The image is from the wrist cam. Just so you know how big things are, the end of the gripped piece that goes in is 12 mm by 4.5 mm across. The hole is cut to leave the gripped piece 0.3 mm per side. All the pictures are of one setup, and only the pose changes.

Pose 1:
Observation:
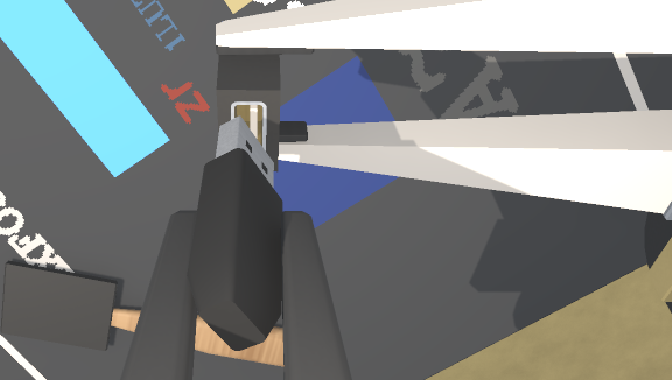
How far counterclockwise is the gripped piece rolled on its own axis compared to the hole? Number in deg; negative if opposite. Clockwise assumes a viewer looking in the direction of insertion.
32
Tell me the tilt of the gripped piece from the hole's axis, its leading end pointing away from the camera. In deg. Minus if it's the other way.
5

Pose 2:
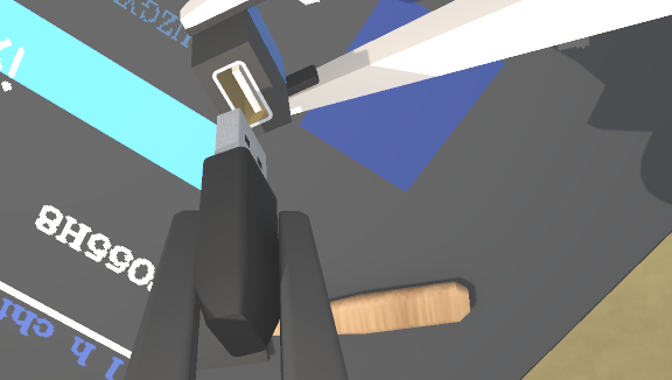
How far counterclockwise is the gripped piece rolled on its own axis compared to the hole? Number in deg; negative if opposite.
-2
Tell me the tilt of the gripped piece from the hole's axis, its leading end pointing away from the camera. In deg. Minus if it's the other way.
-1

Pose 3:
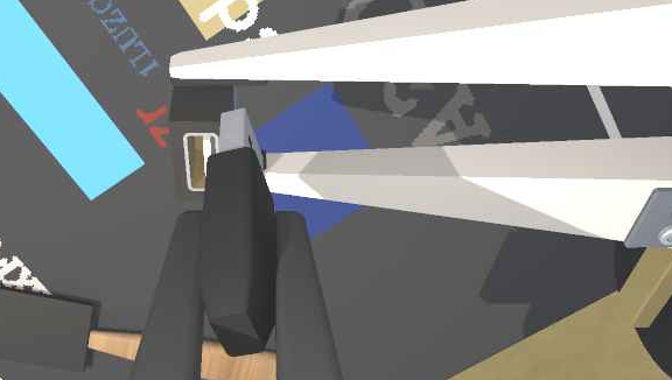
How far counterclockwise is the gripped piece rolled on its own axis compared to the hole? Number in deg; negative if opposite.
16
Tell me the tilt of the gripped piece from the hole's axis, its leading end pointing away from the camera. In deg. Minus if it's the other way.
-1

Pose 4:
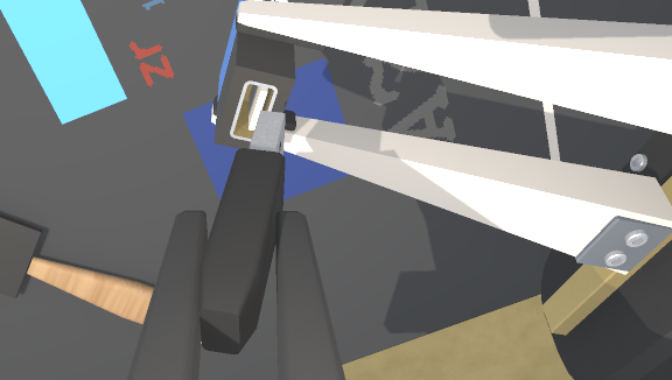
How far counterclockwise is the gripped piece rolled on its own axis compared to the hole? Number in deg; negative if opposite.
15
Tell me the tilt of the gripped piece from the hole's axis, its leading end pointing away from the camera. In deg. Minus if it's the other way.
2

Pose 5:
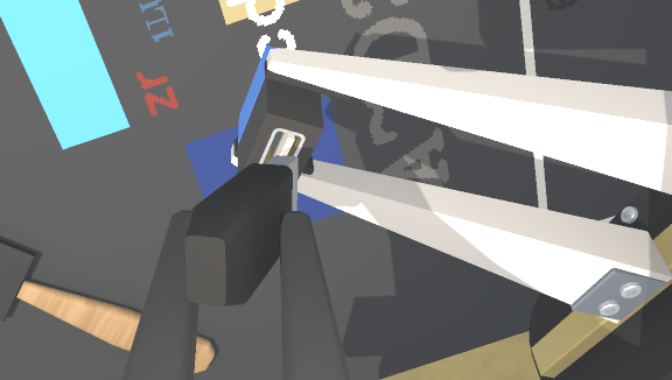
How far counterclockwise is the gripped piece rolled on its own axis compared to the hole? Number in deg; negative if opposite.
22
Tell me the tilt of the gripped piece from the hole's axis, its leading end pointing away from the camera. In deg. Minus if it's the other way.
28

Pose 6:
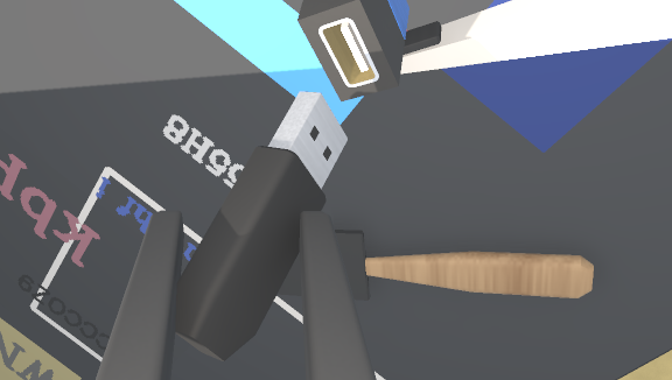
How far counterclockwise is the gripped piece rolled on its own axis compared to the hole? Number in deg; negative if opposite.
-3
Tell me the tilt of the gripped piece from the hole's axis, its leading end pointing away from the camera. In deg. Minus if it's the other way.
-16

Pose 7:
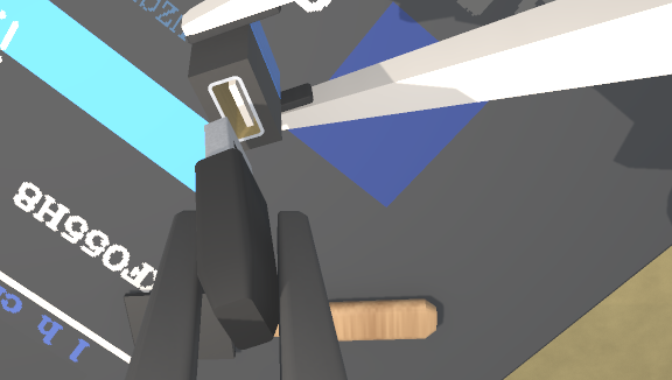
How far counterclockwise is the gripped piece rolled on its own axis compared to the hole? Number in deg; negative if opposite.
1
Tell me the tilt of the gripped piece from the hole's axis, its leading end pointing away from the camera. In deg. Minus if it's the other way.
6

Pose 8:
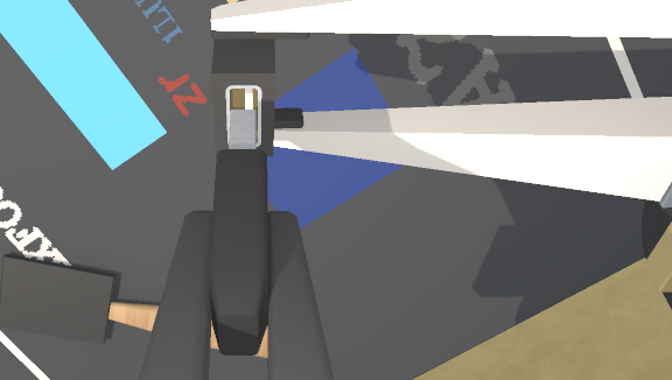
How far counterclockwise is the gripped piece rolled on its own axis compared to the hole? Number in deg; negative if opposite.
0
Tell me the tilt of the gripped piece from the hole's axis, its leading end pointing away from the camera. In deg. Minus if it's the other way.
0
